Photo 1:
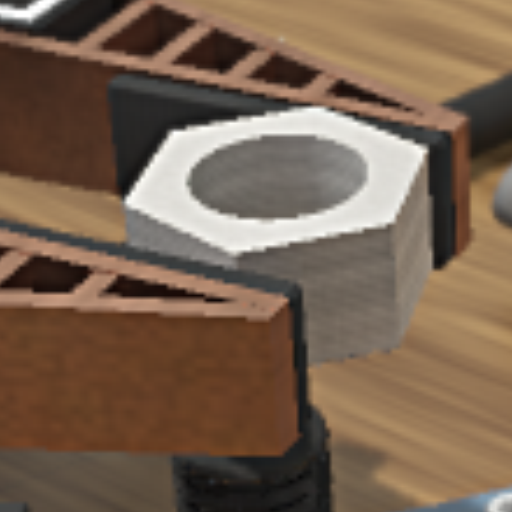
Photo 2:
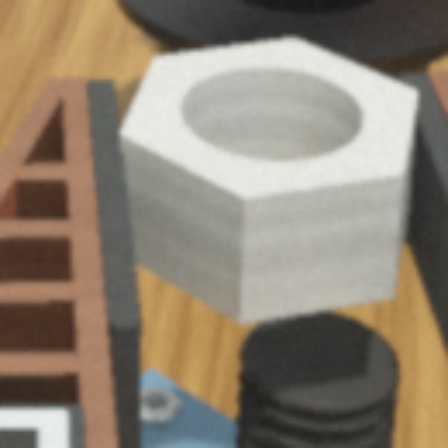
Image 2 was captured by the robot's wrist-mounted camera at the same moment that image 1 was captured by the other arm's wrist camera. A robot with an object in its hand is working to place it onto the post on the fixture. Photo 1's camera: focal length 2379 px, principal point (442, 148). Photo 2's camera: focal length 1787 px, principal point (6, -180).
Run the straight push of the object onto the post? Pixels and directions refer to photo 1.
No. Move the object 3.5 mm left and 2.7 mm to the near side. Then guide it straight on.
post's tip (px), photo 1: (248, 429)
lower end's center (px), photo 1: (287, 299)
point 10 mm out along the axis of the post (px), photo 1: (239, 314)
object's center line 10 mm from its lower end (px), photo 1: (278, 178)
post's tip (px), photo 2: (320, 353)
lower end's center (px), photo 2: (266, 234)
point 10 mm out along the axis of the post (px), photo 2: (328, 237)
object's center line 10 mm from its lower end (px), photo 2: (271, 114)
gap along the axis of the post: 9.2 mm
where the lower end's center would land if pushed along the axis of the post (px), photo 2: (260, 340)
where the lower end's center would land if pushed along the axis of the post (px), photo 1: (294, 403)
